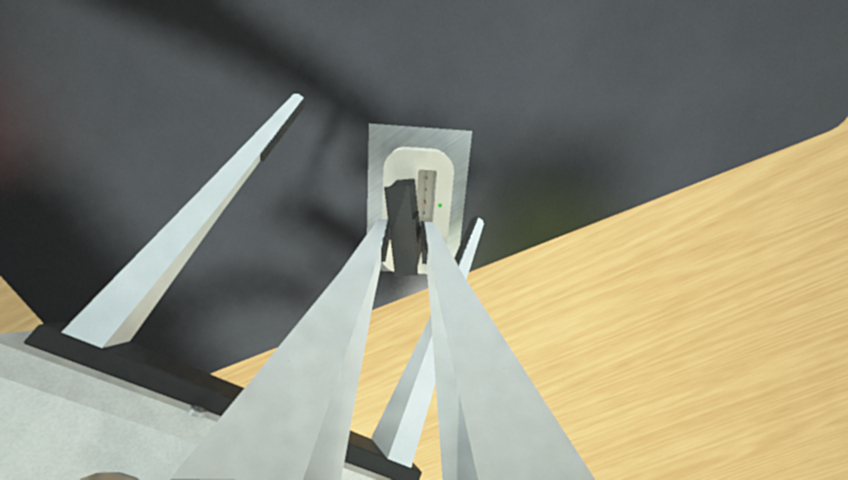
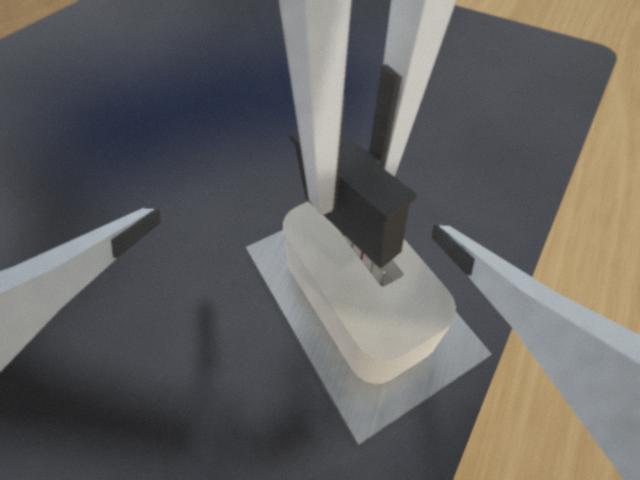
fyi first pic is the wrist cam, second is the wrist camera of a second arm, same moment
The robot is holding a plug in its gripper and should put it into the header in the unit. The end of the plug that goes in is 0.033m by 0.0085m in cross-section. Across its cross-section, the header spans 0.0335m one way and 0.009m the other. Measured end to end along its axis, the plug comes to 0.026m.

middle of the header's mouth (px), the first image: (425, 204)
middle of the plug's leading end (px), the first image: (409, 216)
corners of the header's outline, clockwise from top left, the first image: (418, 169), (437, 170), (431, 237), (414, 236)
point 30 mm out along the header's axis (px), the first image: (427, 220)
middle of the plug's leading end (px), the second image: (351, 223)
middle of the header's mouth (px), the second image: (363, 243)
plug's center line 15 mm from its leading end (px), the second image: (349, 190)
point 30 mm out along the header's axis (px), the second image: (372, 181)
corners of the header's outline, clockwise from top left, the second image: (326, 214), (348, 204), (405, 275), (381, 288)
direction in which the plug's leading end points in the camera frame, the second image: [0.09, 0.53, 0.85]
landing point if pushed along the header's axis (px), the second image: (347, 257)
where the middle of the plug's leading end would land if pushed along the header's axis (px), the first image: (409, 207)
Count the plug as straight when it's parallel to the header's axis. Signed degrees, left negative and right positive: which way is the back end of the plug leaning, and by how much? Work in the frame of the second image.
-4°
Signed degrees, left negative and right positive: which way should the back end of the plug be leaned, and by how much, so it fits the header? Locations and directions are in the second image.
+4°
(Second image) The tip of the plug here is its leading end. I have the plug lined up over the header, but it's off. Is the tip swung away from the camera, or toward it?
Away from the camera.
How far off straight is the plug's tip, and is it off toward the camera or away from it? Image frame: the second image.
3°, away from the camera
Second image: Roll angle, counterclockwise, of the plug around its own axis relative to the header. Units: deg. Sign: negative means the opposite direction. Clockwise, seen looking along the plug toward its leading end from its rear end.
9
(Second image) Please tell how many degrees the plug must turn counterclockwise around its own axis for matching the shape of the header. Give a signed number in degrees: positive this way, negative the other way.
-9
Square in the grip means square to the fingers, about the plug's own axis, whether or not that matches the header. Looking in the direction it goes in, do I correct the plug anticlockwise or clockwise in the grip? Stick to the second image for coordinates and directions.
clockwise
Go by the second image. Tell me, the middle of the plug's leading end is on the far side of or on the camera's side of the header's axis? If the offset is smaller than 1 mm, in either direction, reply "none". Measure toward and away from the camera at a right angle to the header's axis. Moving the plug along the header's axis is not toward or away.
camera's side
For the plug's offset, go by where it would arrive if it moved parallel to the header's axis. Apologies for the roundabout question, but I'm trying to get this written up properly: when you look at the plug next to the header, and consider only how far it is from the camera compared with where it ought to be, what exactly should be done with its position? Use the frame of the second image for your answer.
Move it farther from the camera
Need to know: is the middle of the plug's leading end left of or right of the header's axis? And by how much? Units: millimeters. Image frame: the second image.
4.6 mm left
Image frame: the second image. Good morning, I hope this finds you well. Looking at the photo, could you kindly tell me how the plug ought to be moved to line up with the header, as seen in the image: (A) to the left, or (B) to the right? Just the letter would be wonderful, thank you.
B
